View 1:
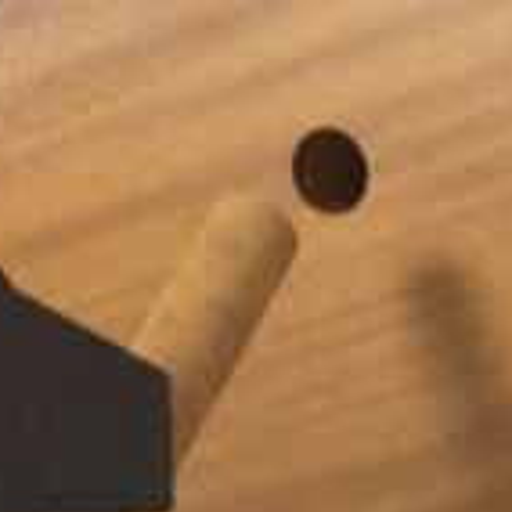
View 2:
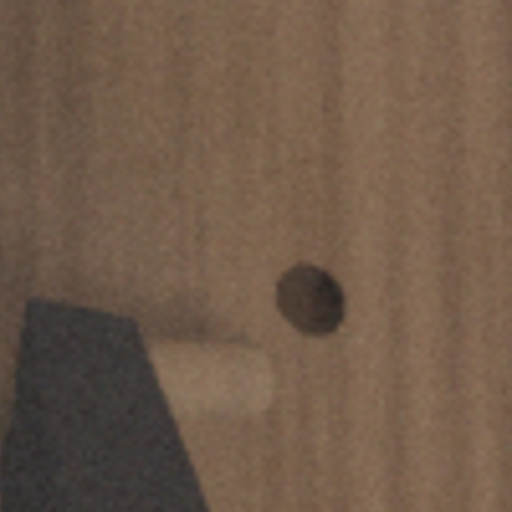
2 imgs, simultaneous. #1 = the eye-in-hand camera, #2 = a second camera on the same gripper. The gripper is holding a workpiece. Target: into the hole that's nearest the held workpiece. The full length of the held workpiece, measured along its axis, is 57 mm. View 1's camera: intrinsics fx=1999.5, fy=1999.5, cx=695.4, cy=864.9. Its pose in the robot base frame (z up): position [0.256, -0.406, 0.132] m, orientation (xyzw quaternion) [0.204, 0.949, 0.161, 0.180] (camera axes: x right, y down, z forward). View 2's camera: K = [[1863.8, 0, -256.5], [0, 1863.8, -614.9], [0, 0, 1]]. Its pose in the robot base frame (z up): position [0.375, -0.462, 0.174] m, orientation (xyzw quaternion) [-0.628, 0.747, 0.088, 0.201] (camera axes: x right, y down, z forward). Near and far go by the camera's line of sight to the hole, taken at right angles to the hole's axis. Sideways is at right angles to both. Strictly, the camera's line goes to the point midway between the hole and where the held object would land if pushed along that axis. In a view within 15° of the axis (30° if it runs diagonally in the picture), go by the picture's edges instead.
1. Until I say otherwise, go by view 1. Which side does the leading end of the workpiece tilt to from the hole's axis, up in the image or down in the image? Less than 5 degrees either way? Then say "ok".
up

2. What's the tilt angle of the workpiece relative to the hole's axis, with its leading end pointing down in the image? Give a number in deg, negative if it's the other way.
-31.1

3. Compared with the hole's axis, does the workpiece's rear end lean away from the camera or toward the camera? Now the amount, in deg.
7.0 degrees away

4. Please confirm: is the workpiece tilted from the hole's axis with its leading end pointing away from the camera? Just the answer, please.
no

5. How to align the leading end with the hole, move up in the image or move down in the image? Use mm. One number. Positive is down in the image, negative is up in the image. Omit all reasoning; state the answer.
-2

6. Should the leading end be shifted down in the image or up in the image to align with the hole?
up

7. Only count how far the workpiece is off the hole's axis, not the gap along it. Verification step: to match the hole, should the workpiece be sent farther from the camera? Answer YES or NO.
YES
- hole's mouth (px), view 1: [329, 171]
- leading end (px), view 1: [260, 223]
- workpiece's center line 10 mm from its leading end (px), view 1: [202, 324]
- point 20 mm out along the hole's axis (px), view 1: [191, 194]
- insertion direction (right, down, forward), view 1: [0.28, -0.38, 0.88]
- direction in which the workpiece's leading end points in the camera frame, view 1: [0.24, -0.81, 0.54]
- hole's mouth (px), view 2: [310, 300]
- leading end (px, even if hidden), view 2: [251, 376]
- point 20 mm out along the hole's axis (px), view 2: [276, 381]
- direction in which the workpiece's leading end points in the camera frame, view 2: [0.80, 0.26, 0.54]
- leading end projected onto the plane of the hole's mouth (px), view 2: [279, 313]
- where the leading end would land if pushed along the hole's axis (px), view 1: [361, 202]
